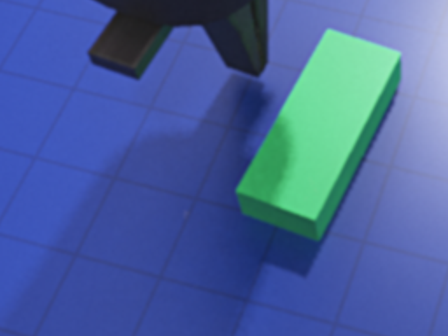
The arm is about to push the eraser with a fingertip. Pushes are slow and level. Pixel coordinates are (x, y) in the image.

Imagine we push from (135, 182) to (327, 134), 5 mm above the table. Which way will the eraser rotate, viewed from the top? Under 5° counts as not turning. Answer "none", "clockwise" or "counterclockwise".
counterclockwise
